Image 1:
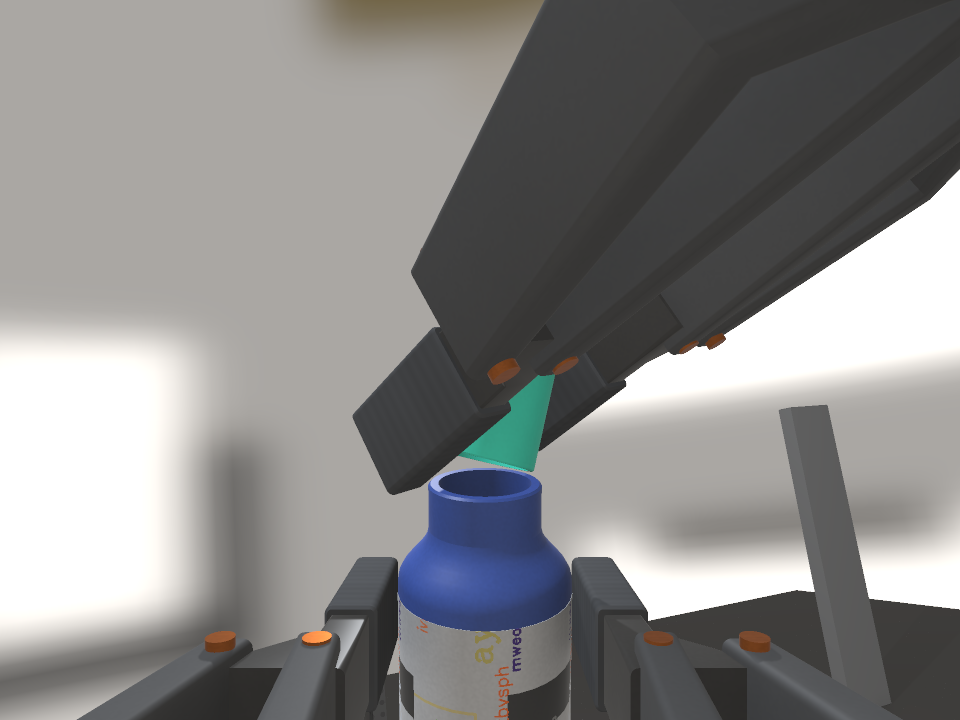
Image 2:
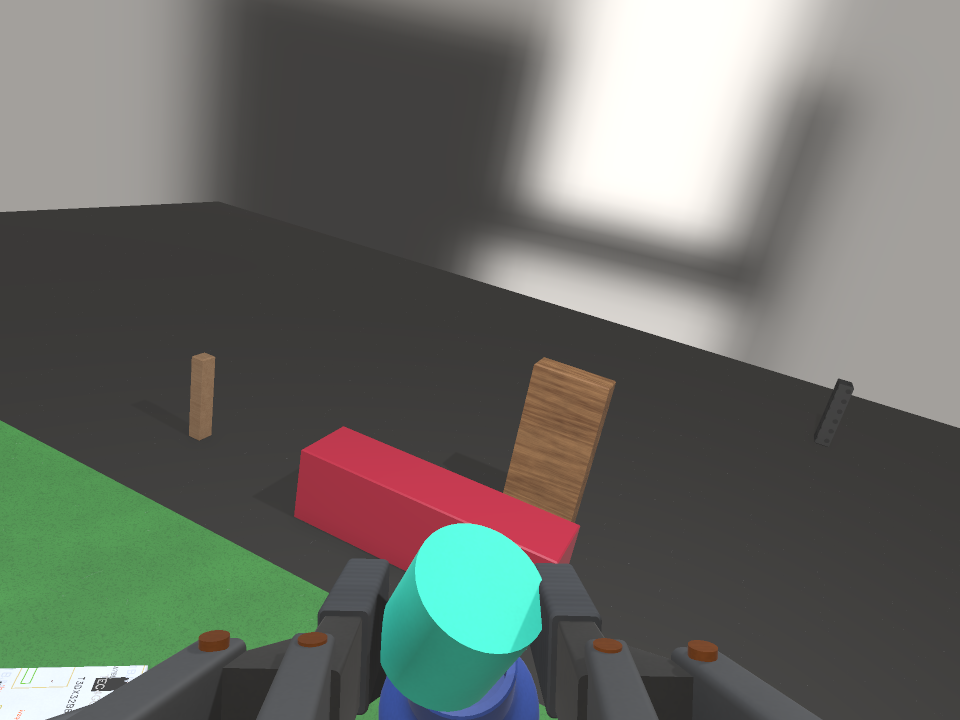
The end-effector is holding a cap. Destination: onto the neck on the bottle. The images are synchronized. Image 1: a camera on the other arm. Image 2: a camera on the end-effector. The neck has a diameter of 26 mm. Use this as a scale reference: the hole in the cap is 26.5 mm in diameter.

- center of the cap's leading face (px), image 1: (469,456)
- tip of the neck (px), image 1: (484,482)
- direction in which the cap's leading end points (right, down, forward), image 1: [-0.23, 0.96, -0.17]
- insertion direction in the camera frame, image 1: [0.00, 0.99, 0.11]
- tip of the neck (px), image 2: (461,660)
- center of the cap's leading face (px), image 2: (438,644)
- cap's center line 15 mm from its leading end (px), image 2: (463,609)
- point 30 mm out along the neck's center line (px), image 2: (465,584)
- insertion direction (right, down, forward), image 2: [-0.04, 0.79, 0.62]
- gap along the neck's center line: 7.0 mm
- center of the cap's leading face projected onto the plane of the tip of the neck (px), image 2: (438,660)
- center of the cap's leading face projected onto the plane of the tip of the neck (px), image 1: (469,487)
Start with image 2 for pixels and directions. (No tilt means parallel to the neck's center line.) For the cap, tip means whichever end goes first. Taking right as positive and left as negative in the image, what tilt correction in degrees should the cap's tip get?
21°
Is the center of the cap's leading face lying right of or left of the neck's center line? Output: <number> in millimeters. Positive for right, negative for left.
-5.4
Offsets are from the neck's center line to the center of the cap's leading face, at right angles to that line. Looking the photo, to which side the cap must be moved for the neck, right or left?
Right
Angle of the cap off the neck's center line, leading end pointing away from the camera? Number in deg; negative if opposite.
0
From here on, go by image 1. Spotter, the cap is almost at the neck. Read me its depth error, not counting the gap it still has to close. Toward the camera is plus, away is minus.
+4.2 mm
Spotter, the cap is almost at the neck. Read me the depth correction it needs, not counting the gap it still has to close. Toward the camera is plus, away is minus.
-4.2 mm
